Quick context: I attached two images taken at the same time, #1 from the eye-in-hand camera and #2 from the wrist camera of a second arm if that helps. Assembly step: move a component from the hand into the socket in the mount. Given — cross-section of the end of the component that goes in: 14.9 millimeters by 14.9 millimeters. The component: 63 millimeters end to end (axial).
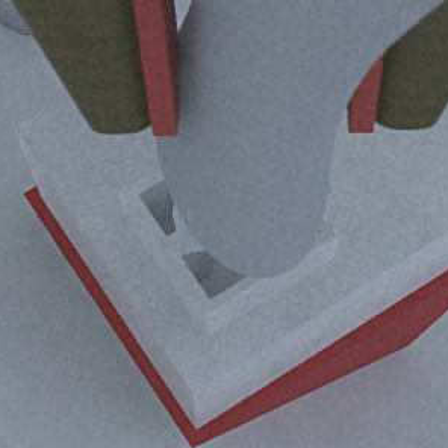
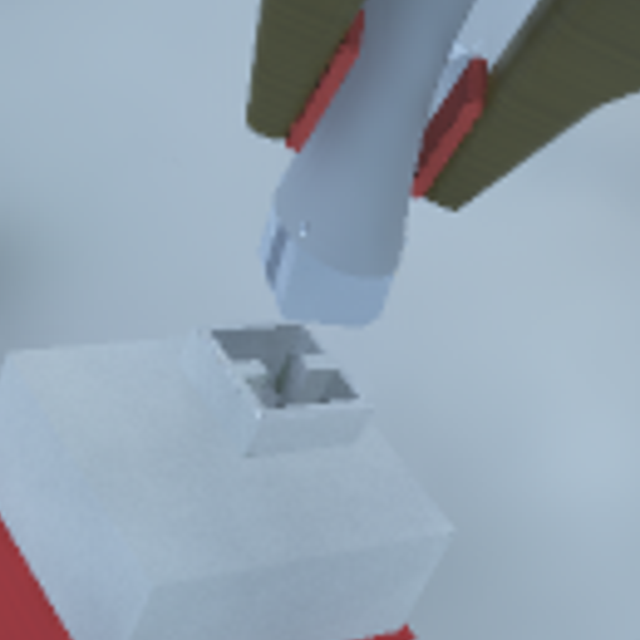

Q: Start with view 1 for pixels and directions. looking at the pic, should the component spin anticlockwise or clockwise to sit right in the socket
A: anticlockwise

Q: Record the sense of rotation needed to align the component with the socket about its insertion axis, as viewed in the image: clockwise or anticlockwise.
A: anticlockwise

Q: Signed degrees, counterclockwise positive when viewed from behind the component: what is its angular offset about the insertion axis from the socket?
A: -20

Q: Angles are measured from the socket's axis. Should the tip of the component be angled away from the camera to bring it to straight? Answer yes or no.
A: no

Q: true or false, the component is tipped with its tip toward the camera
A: false

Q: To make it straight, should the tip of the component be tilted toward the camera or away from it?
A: The tip should be tilted 5° toward the camera.

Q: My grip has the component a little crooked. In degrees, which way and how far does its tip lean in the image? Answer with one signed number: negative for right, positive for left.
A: 6°

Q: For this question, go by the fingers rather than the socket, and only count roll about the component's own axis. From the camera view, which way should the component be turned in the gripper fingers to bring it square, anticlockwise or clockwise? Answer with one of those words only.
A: clockwise

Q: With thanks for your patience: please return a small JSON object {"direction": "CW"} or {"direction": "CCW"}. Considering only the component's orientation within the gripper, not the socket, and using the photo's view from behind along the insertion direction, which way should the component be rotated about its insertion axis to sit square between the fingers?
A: {"direction": "CW"}

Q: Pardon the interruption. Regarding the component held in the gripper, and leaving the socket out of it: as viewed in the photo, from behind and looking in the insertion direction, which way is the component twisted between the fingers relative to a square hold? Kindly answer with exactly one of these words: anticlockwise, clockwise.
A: anticlockwise

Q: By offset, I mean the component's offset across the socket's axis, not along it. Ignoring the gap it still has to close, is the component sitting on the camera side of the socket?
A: Yes
